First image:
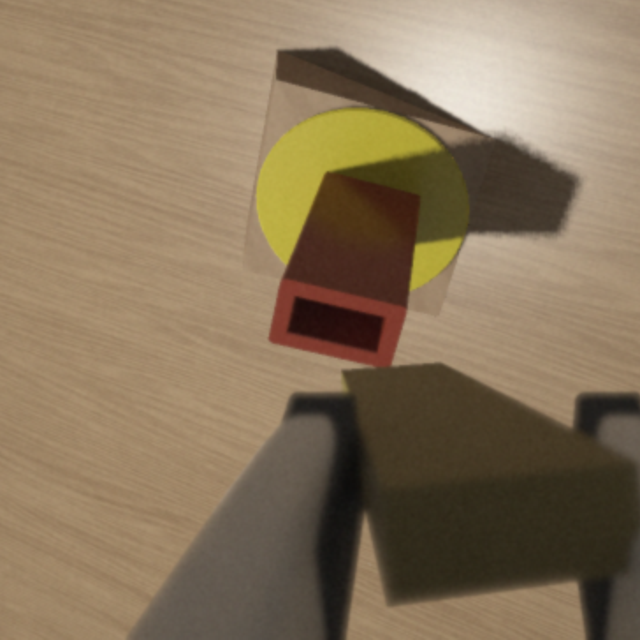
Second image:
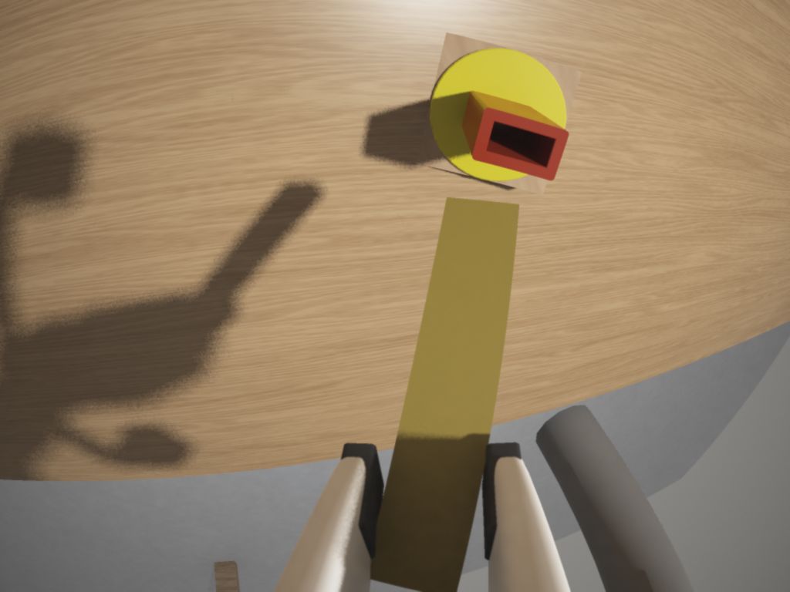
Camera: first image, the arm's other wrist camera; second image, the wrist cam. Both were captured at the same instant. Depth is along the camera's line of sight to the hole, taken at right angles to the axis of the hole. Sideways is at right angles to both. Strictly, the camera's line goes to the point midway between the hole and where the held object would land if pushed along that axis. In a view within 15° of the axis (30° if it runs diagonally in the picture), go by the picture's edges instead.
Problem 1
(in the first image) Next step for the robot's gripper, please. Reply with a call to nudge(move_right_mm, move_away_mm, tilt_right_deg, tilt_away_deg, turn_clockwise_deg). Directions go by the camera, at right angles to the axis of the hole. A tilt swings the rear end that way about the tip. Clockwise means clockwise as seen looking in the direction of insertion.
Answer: nudge(-14.7, 14.0, -4, 35, 16)
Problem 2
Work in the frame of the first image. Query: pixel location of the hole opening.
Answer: [337, 325]
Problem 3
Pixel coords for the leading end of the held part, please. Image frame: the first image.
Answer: [392, 386]
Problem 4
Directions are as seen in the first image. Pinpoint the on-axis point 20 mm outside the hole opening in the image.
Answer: [323, 377]
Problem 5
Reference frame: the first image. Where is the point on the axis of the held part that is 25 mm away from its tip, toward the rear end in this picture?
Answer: [406, 403]
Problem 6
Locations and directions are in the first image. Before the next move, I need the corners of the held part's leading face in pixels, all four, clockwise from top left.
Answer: [340, 369], [441, 362], [443, 403], [342, 412]
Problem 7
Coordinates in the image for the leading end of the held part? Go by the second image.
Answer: [482, 209]
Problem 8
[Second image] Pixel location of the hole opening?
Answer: [521, 144]
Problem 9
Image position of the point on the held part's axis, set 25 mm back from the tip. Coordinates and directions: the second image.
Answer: [471, 288]
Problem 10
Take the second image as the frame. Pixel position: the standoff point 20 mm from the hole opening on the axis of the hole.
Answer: [532, 158]
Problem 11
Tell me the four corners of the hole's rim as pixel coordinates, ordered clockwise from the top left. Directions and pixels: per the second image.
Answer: [494, 121], [555, 139], [546, 167], [486, 151]
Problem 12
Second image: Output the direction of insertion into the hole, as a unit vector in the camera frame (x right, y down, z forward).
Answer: [0.08, -0.53, 0.84]
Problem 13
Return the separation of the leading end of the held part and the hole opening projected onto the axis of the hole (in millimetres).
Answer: 35.8
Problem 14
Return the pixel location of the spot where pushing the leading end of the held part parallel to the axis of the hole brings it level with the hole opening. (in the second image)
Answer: [473, 173]
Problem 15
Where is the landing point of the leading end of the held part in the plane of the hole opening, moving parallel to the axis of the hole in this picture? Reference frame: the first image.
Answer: [405, 289]
